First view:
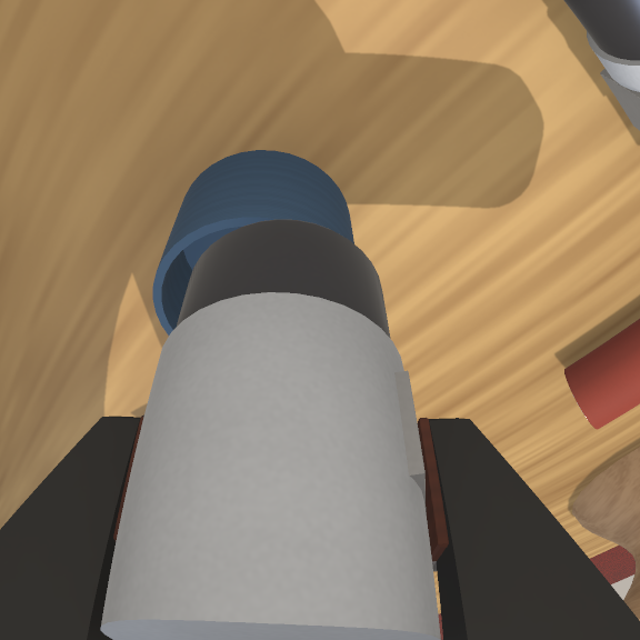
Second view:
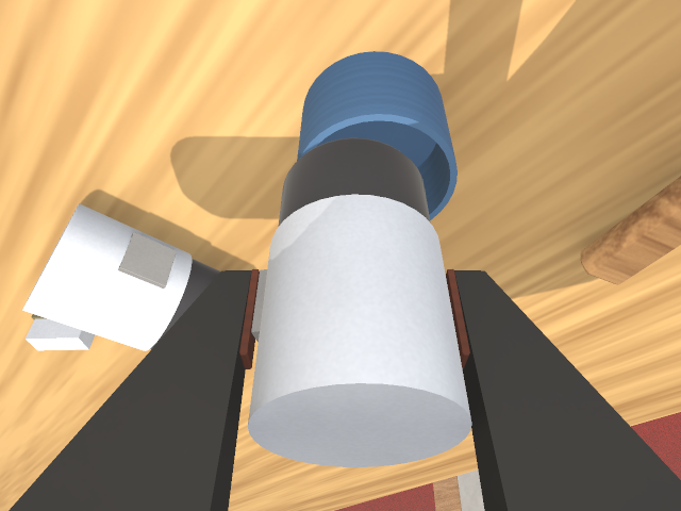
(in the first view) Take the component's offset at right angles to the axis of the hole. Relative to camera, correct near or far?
Far
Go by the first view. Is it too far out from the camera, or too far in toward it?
Too far in toward the camera, 3.1 mm.
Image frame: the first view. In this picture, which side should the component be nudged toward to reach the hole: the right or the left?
It should be nudged toward the left.
